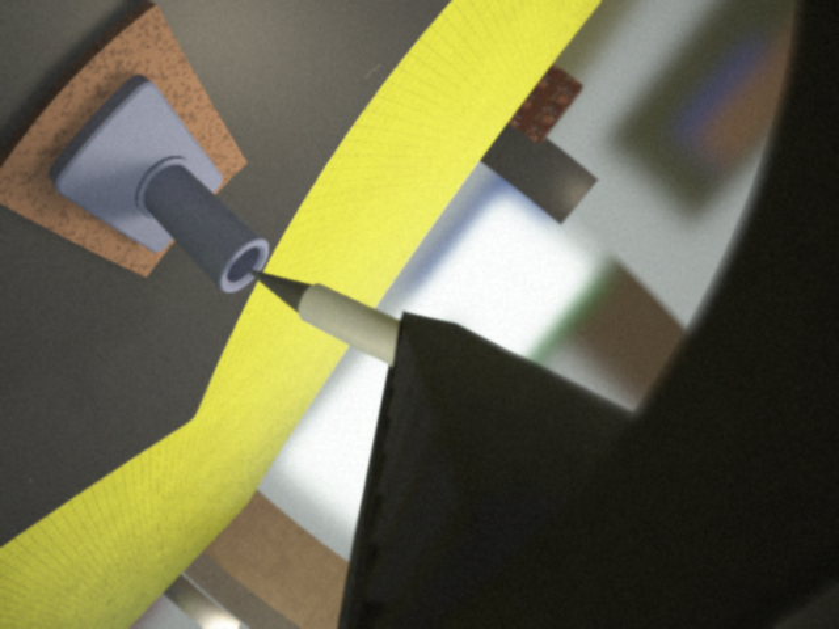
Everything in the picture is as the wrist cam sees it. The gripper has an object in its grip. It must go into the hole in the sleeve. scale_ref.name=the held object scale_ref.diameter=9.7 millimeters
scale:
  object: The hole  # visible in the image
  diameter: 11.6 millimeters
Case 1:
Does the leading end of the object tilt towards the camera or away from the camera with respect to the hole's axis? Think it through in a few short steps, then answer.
If it were straight, the object would be seen about 64° from end-on
It's seen about 50° from end-on
Its tail end leans 64 - 50 = 14° towards the camera, so its leading end points away from the camera
Answer: away
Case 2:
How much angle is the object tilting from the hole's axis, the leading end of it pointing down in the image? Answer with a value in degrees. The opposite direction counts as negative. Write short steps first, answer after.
Leading end at (249, 270)
30 mm back along its center line: (343, 317)
If it were straight, that would be at (334, 347)
The difference has a component of 27.3 px up in the image
At about 4.33 px/mm, that's 27.3 / 4.33 = 6.3 mm
Its tail end leans asin(6.3 / 30) = 12° that way, so its leading end points down in the image
Answer: 12
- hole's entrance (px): (246, 267)
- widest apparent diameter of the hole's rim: 44 px
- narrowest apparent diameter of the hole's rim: 20 px
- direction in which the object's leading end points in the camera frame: [-0.89, -0.40, 0.24]
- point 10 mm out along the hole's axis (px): (271, 291)
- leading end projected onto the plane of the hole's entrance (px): (245, 266)
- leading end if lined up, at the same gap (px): (249, 270)
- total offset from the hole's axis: 0.4 mm
